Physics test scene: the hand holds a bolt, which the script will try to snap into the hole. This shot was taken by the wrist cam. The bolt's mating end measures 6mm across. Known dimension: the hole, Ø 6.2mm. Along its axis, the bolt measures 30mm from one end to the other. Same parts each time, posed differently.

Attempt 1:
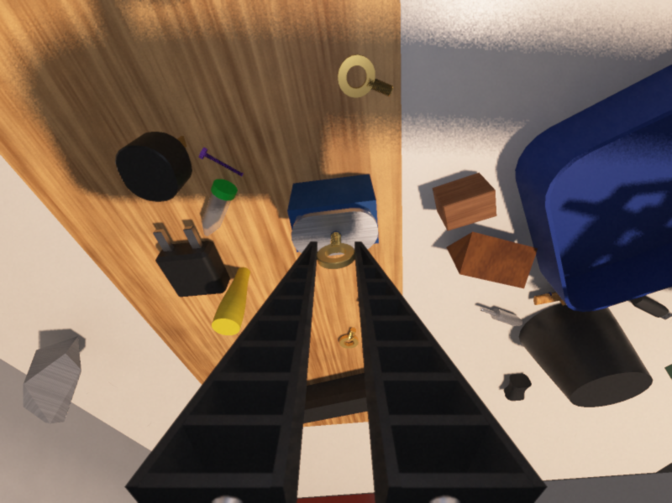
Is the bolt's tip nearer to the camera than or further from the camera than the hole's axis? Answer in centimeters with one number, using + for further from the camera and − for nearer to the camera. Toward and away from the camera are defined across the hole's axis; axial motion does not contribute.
0.00

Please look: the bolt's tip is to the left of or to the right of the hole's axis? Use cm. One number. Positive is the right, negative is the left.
0.00
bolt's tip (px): (335, 236)
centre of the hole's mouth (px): (335, 235)
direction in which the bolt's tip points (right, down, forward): [0.00, -0.52, 0.86]

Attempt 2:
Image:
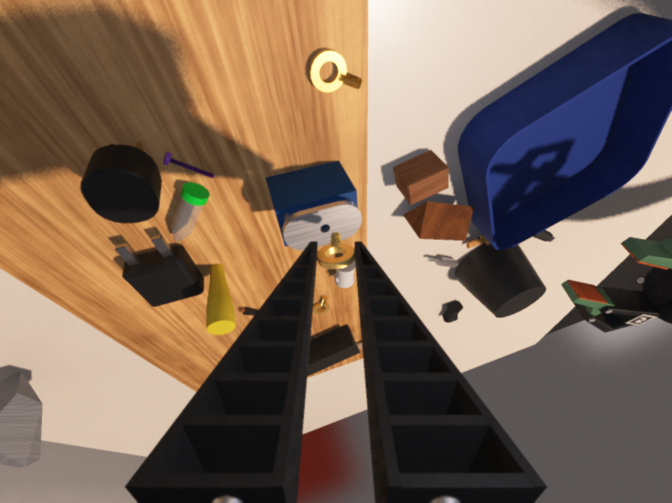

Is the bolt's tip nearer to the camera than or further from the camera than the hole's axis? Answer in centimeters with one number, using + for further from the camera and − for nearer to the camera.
-0.35

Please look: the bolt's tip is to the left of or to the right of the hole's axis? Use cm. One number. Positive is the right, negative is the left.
0.37
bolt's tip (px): (335, 236)
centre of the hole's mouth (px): (325, 228)
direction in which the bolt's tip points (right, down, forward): [0.00, -0.52, 0.86]

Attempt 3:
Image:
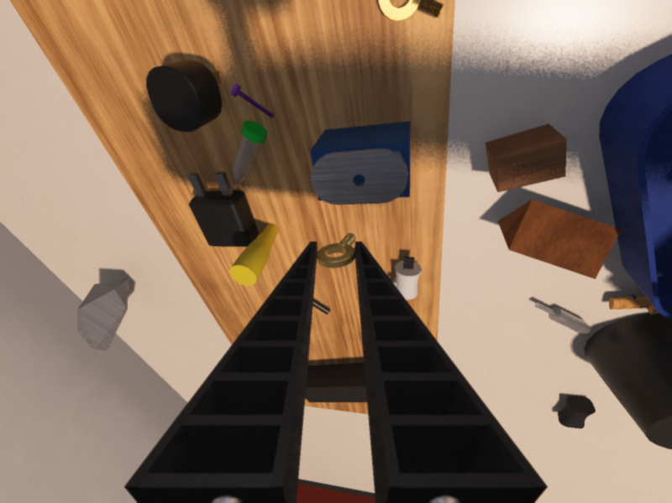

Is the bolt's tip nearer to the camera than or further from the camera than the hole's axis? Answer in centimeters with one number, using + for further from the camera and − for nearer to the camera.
3.22
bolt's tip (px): (351, 237)
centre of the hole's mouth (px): (359, 180)
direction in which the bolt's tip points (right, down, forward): [0.43, -0.48, 0.77]

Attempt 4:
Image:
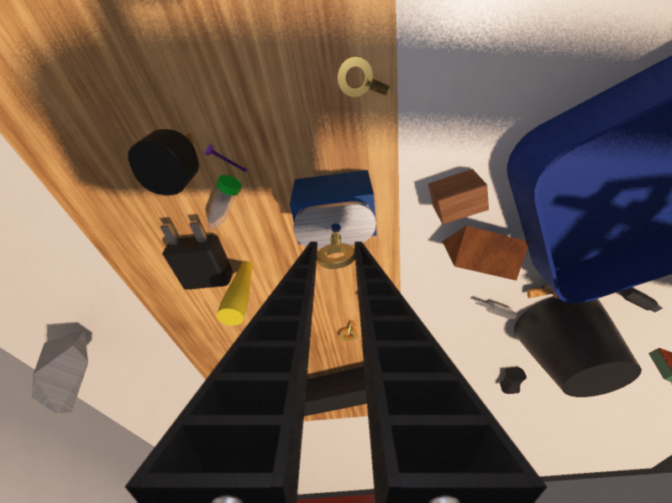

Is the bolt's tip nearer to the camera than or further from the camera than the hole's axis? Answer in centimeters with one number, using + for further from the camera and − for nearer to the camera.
0.00

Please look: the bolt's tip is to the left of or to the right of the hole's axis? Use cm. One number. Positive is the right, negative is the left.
0.00
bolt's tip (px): (335, 236)
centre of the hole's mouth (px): (335, 228)
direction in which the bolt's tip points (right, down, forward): [0.00, -0.51, 0.86]
